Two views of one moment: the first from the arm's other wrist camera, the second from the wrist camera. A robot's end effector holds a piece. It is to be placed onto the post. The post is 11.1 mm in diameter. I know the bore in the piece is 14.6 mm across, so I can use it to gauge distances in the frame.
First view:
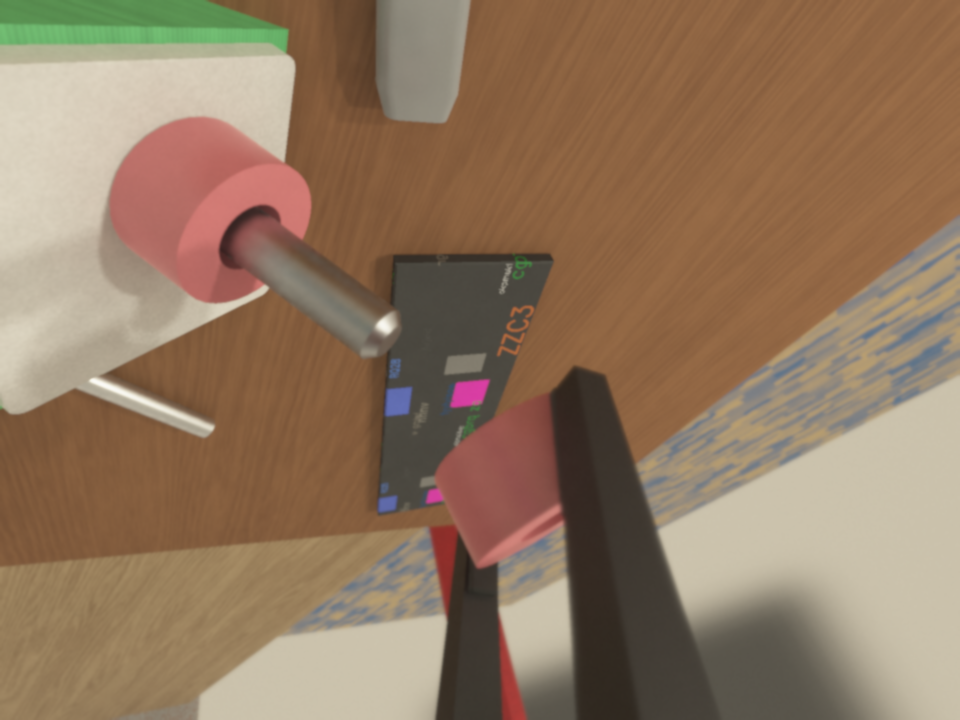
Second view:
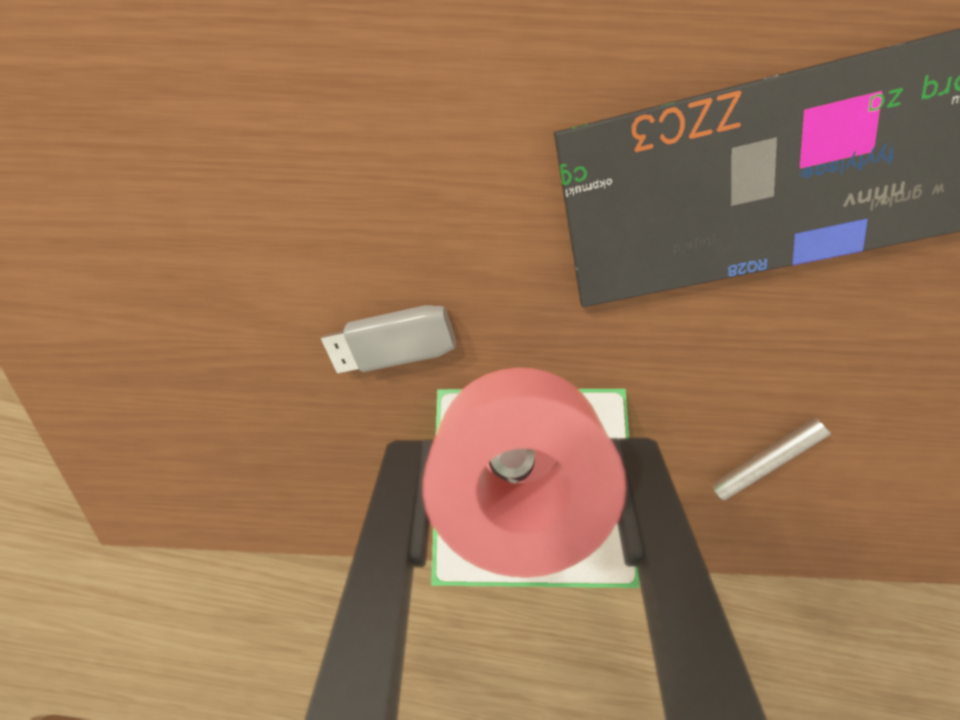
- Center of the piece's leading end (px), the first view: [510, 439]
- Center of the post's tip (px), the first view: [389, 341]
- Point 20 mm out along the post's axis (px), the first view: [475, 405]
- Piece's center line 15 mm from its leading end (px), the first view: [555, 514]
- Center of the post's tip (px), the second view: [512, 453]
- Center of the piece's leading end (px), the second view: [519, 447]
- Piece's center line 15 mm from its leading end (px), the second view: [523, 489]
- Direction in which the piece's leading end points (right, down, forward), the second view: [0.03, -0.25, 0.97]
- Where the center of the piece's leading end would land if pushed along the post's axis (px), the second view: [517, 455]
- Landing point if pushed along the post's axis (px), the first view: [386, 346]

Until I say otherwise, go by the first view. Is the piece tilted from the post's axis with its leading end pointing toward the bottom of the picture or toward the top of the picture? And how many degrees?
Up, 21.3 degrees

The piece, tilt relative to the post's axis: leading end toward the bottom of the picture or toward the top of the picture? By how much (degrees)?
Up, 21.3 degrees

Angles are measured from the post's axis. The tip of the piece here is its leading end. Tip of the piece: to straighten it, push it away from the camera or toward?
Toward

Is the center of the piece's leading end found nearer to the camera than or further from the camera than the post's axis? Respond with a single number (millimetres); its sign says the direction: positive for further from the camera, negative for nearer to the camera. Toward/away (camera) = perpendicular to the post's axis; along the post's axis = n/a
0.7

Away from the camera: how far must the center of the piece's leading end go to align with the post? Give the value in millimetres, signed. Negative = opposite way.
-0.7

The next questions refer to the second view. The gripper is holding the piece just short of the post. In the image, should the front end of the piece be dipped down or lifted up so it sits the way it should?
down
